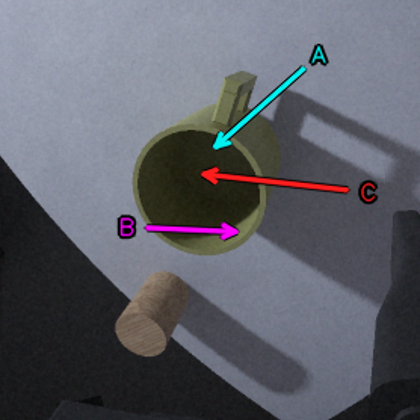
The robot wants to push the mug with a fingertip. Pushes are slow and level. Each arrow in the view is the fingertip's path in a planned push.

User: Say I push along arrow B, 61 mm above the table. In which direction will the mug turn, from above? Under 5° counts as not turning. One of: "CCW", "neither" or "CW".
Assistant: CCW
